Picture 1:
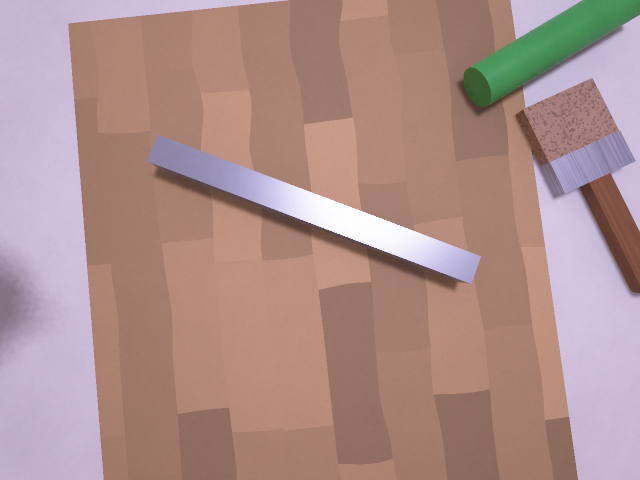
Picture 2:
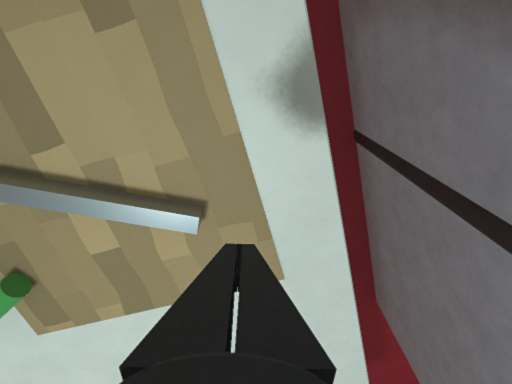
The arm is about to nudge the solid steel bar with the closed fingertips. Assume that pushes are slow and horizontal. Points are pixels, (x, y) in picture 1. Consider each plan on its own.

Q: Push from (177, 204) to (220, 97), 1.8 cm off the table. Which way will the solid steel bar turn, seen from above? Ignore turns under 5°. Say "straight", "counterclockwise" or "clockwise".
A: clockwise

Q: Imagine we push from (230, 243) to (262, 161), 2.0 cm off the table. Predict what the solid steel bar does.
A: It slides, and turns clockwise by about 15° (seen from above).

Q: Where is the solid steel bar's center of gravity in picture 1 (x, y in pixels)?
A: (313, 211)

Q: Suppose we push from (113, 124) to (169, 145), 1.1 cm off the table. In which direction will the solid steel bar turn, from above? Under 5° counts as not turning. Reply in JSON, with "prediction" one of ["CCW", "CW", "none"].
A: {"prediction": "none"}

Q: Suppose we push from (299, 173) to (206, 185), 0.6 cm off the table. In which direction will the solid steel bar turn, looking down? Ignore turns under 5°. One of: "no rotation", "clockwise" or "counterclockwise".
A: counterclockwise

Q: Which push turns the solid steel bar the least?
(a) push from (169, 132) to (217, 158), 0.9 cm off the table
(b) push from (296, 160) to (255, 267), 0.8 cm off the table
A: (a)
